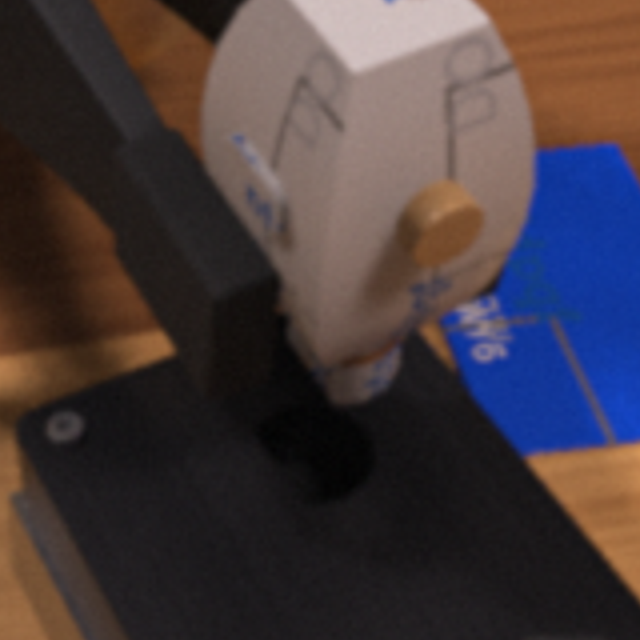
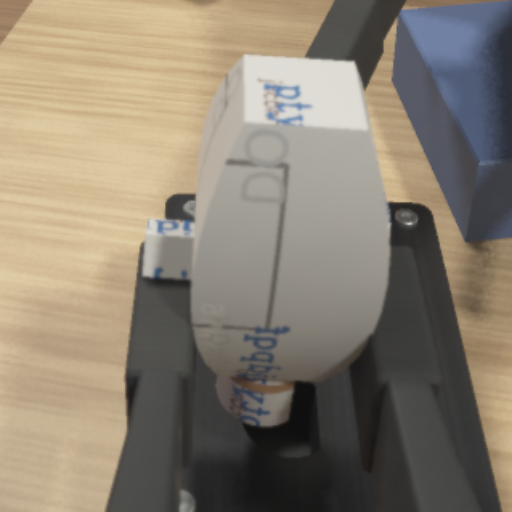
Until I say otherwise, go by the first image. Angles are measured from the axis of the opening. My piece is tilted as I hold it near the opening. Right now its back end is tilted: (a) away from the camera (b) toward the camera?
b

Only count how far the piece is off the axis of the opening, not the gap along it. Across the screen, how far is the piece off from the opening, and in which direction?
2.2 mm to the right

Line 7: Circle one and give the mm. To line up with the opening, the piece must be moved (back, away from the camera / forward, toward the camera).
Forward, toward the camera, 5.6 mm

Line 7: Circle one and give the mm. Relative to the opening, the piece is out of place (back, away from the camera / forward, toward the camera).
Back, away from the camera, 5.6 mm

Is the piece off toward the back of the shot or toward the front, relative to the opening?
Toward the back
